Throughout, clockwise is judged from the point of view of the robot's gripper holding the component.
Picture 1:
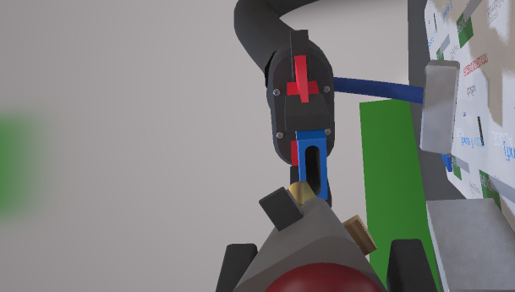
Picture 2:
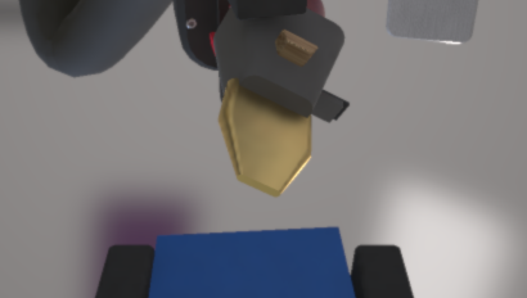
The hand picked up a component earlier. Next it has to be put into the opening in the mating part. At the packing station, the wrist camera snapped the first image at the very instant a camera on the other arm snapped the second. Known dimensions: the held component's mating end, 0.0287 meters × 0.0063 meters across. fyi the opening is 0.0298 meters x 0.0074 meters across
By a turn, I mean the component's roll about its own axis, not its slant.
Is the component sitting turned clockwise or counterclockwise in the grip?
counterclockwise

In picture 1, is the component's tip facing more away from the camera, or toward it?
away

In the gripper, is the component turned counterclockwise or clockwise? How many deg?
counterclockwise, 28°
